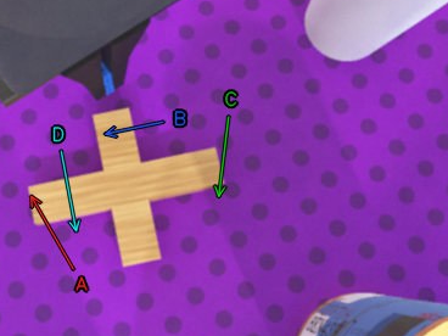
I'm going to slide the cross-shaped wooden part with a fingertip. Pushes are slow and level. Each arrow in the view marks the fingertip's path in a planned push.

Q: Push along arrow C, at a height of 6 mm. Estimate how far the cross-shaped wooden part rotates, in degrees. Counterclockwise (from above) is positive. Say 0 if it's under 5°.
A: -27
